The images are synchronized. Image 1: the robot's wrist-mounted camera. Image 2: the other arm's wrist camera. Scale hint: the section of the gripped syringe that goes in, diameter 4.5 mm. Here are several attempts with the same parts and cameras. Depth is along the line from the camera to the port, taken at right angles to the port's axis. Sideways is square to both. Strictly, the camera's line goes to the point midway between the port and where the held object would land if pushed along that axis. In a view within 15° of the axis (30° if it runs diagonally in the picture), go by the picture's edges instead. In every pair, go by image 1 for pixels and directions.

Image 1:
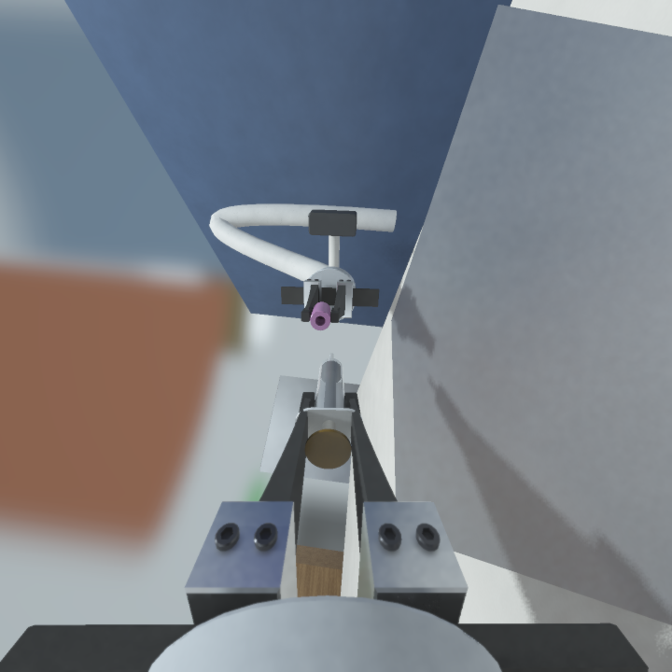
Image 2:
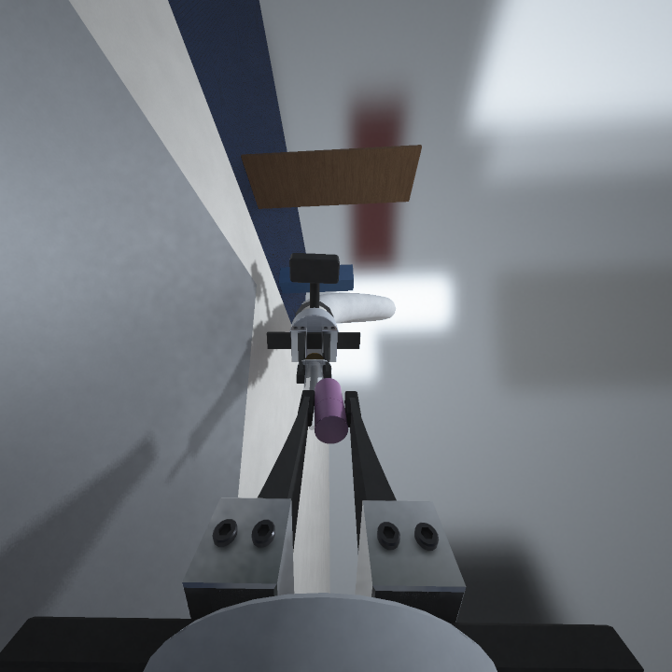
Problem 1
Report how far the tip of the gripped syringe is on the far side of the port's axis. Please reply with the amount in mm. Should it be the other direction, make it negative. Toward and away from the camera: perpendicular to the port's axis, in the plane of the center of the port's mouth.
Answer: 26.5
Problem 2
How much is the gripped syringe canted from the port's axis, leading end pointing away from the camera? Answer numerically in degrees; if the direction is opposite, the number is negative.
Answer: -0.4
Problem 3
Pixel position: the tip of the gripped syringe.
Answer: [331, 355]
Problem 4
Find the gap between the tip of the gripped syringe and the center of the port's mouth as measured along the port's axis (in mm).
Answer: 1.0 mm

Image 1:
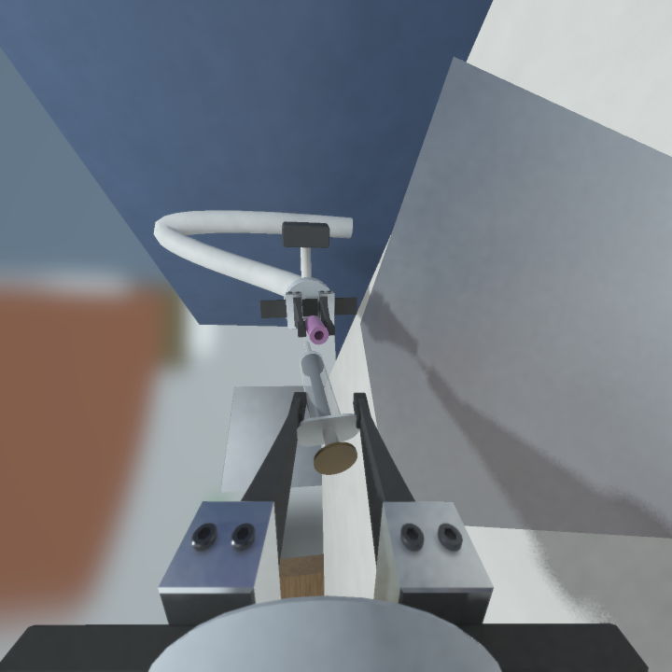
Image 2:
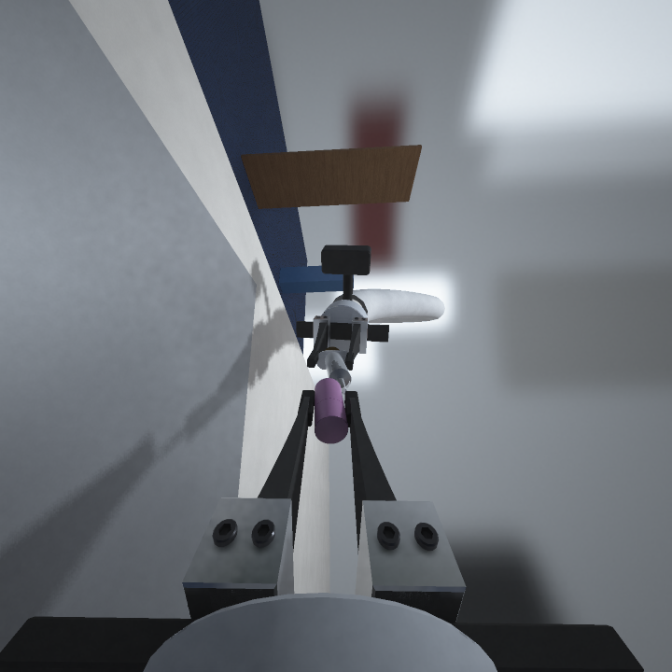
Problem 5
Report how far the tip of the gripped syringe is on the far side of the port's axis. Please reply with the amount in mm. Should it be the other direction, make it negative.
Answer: 0.3
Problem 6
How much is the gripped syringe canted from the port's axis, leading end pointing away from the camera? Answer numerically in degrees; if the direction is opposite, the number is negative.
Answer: -10.6
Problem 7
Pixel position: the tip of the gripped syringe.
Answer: [306, 343]
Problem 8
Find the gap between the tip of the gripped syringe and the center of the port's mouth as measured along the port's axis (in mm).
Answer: 4.0 mm

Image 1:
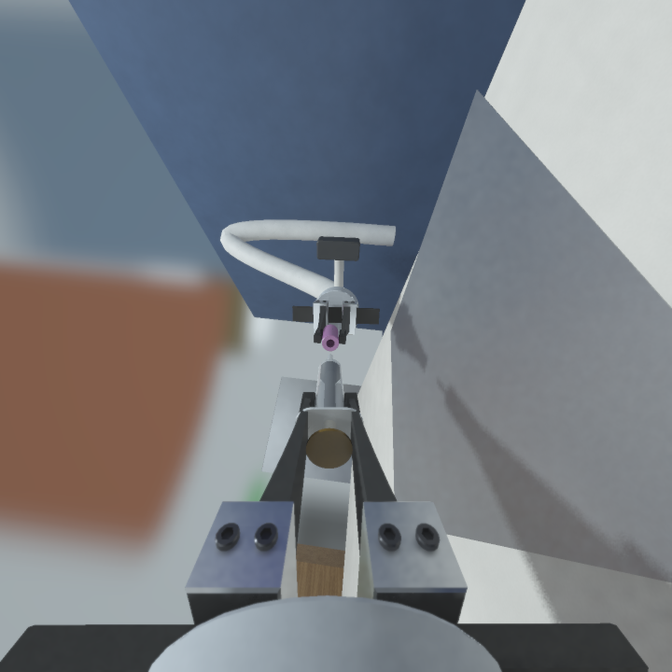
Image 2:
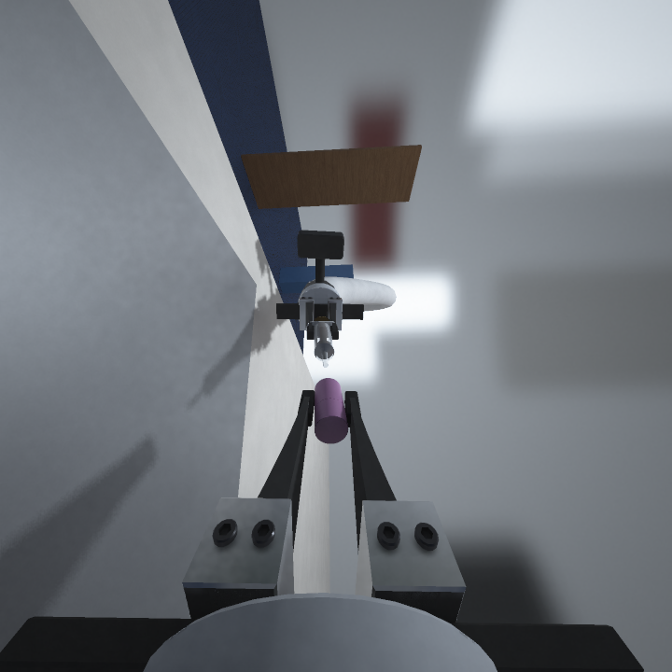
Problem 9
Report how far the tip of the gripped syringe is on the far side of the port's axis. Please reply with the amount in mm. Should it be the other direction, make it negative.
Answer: -0.9
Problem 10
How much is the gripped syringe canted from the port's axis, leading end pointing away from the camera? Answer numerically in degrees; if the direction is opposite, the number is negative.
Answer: 0.1
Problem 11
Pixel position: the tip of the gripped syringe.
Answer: [330, 356]
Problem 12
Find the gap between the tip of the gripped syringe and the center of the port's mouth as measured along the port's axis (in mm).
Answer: 29.6 mm
